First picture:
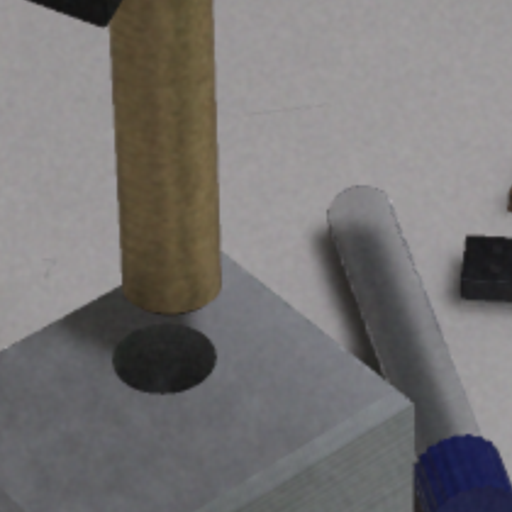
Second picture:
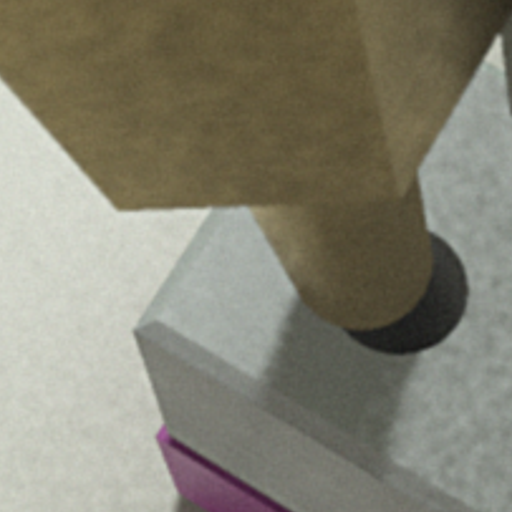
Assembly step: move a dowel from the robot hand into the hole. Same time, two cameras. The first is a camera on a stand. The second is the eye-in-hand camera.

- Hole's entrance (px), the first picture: (164, 358)
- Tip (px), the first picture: (172, 292)
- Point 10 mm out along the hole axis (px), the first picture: (160, 295)
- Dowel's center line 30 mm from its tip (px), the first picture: (163, 68)
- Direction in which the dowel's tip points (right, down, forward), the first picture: [-0.02, 0.82, 0.57]
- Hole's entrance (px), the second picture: (397, 288)
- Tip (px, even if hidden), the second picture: (361, 264)
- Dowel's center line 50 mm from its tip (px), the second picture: (276, 31)
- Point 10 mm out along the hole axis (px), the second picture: (408, 255)
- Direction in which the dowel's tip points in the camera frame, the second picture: [0.30, 0.22, 0.93]
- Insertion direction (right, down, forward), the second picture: [0.15, 0.27, 0.95]
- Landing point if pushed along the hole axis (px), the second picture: (355, 288)
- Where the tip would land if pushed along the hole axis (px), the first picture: (175, 338)
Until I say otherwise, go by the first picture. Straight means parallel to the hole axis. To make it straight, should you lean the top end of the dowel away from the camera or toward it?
toward
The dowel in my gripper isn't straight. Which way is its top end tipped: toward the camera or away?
Away from the camera.
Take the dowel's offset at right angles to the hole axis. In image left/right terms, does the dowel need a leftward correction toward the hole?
Yes
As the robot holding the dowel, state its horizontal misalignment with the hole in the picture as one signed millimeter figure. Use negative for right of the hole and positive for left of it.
-1 mm
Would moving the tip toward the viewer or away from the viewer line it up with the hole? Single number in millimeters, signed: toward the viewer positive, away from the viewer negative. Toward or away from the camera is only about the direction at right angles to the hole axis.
3
